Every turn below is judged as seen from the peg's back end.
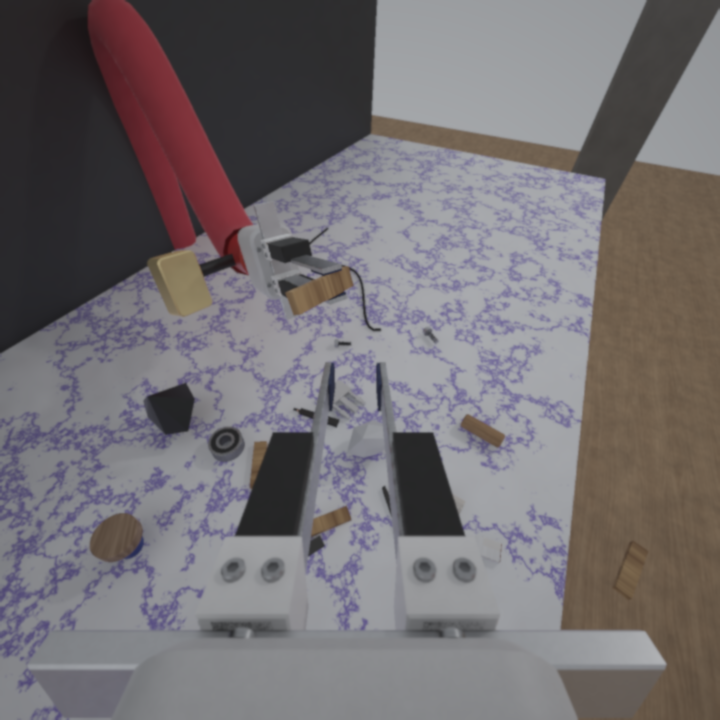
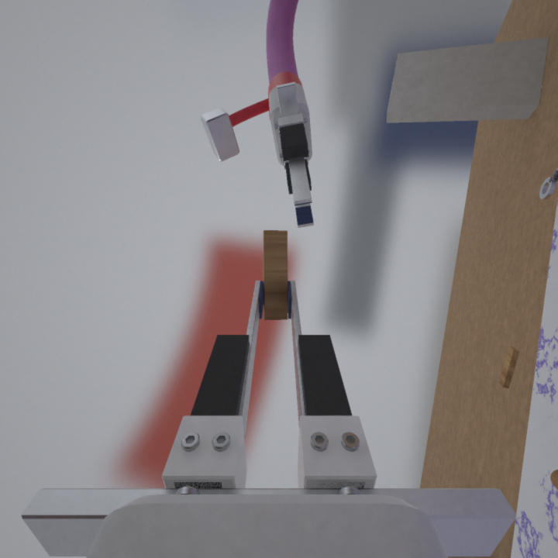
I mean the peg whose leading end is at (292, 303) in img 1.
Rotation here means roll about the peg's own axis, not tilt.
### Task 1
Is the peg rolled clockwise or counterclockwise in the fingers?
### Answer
clockwise
